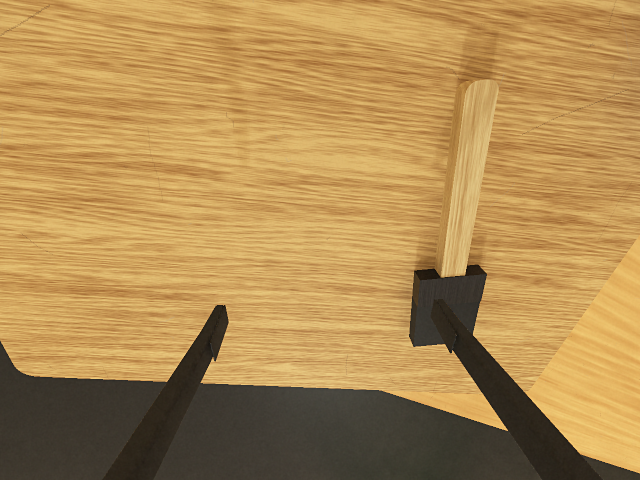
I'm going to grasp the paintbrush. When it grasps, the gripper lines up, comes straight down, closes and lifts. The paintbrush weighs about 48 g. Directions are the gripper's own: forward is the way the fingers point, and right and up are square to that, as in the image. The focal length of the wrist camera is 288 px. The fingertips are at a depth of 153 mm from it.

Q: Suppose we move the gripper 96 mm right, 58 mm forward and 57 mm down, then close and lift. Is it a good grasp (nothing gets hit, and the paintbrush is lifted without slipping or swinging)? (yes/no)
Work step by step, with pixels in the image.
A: Open fingertips: (375, 313) and (507, 310)
Their height above the table: 8 mm
Way in: clear.
The fingers overlap it by 4 mm from their tips.
Width at the pads: 49 mm
Once gripped, the pads press on it head-on.
Weight: about 48 g
Center of mass: (450, 266), 44 mm horizontally from the middle of where it's gripped
The pads can hold that.
Answer: yes

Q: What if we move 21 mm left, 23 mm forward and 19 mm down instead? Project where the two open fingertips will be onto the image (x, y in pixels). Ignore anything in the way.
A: (206, 311) and (379, 306)
